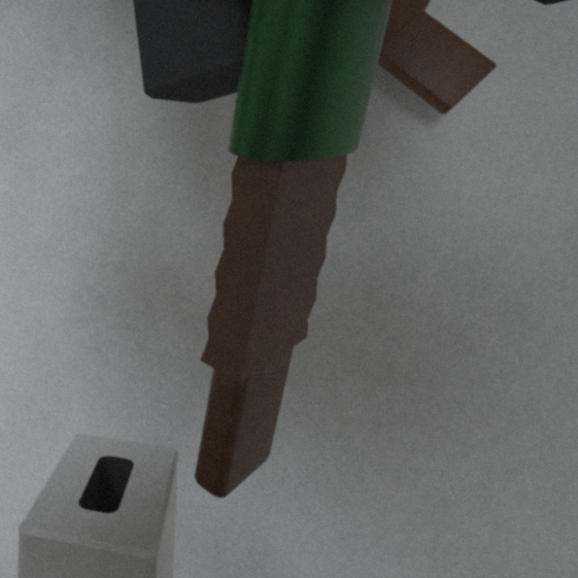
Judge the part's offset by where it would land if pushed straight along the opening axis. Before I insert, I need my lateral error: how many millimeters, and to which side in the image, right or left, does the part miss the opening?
12 mm, right

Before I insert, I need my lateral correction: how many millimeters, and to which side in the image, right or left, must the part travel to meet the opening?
12 mm, left

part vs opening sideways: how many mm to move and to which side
12 mm, left

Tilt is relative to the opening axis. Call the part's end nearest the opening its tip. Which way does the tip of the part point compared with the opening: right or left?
Left

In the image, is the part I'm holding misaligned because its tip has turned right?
No

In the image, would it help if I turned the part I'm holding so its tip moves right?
Yes

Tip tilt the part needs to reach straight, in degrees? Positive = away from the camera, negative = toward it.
-11.7°

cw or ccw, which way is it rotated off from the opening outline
cw
